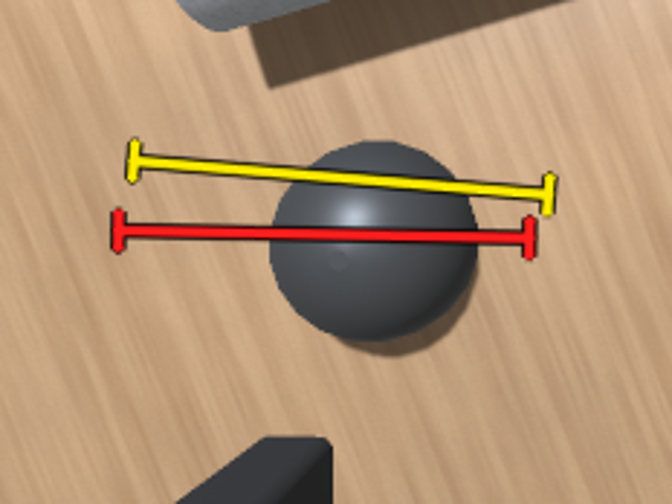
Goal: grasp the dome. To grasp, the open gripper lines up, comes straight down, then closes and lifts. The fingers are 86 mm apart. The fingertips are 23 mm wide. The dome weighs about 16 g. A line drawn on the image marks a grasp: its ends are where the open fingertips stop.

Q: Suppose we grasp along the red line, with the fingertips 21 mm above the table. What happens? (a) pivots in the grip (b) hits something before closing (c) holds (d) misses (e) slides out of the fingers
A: e
